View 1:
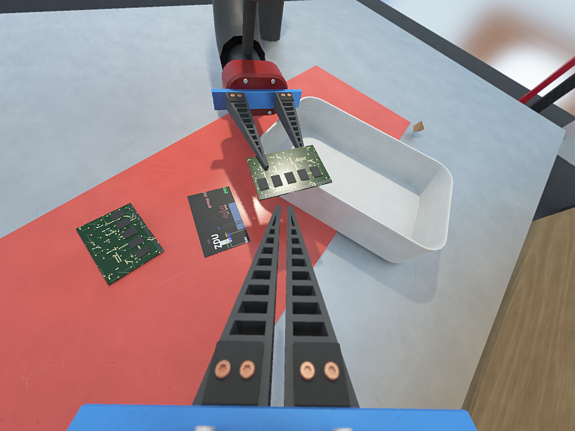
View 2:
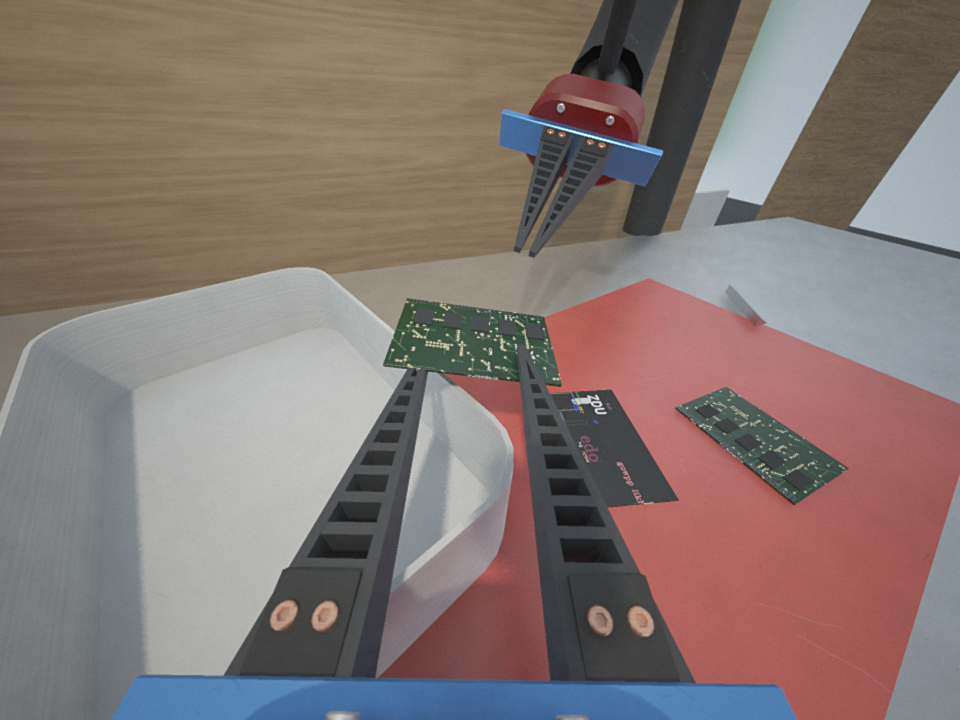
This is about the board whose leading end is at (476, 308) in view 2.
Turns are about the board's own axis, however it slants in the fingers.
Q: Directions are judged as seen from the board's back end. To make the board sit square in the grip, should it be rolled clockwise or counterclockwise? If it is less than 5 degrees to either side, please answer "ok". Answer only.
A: Counterclockwise
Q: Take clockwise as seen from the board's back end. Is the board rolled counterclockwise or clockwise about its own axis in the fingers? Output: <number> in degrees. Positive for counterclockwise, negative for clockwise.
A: -7
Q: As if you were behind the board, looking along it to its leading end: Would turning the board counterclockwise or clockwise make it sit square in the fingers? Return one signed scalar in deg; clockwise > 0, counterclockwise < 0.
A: -7
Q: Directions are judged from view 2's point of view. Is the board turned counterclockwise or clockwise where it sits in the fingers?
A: Clockwise
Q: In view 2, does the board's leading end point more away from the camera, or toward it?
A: Away
